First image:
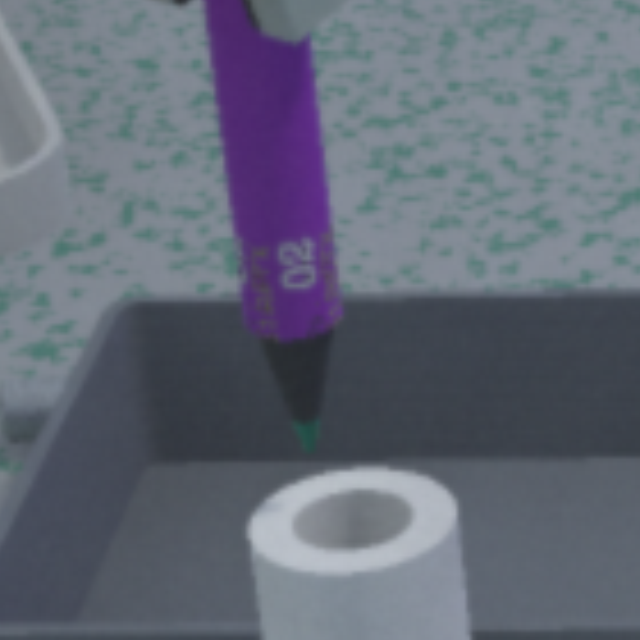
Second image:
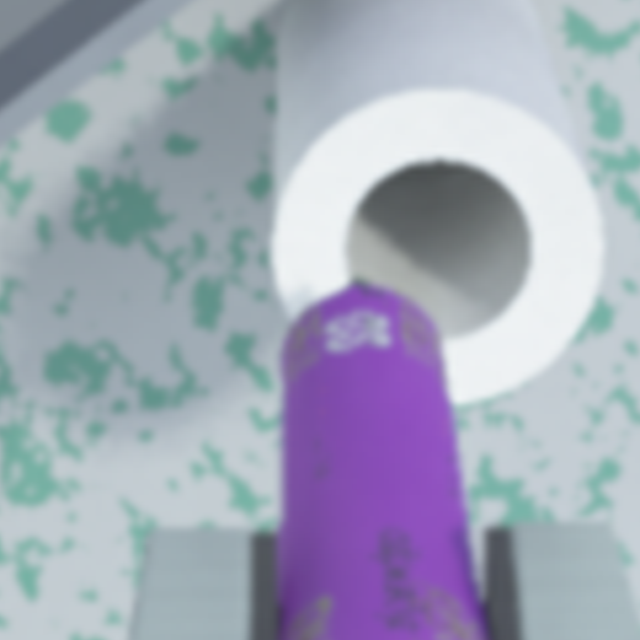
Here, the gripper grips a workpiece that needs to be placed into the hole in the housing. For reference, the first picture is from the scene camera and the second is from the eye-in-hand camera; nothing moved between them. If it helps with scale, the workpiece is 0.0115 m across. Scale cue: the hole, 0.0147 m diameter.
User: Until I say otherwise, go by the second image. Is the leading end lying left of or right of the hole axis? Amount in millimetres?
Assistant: 6 mm left

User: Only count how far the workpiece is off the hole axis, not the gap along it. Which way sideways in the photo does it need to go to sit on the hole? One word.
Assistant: right

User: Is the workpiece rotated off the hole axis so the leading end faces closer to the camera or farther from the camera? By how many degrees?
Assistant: 0°

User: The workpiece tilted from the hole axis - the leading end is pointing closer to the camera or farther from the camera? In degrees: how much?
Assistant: 0°
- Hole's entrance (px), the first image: x=353, y=519
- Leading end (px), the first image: x=310, y=449
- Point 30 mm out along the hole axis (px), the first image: x=326, y=296
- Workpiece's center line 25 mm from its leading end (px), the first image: x=287, y=263
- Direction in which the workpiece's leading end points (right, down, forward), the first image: [0.04, 0.89, 0.46]
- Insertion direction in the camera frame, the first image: [0.04, 0.89, 0.46]
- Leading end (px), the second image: x=357, y=283
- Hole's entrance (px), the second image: x=438, y=250
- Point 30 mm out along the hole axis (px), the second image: x=458, y=385
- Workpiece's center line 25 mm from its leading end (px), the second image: x=365, y=400
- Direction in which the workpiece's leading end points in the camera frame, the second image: [0.02, -0.32, 0.95]
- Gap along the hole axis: 8 mm
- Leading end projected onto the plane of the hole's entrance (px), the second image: x=355, y=252
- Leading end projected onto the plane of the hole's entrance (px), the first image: x=316, y=504
